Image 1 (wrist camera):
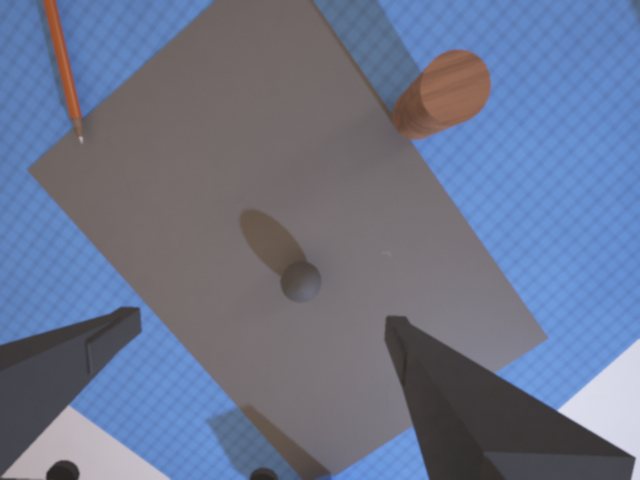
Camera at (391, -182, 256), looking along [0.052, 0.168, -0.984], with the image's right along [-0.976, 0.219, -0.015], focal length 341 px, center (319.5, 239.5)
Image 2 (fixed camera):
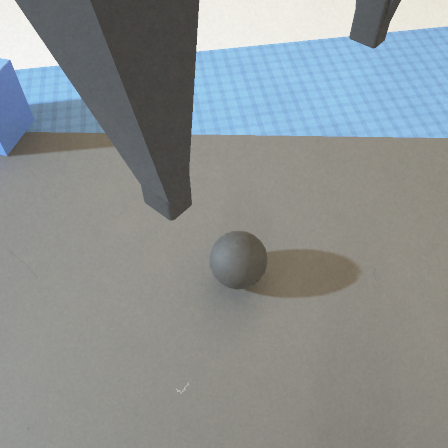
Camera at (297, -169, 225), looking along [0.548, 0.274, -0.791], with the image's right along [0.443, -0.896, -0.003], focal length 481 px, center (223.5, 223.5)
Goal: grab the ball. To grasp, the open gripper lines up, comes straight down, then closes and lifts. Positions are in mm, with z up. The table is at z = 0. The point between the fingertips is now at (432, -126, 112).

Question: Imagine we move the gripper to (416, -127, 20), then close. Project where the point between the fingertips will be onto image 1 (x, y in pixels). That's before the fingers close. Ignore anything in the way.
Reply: (307, 264)

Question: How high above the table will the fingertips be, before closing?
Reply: 20 mm

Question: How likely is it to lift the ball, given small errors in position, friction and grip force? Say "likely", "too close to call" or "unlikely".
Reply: unlikely

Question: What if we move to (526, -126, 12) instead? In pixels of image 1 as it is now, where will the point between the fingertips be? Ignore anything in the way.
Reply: (166, 293)

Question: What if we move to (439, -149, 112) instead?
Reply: (233, 279)
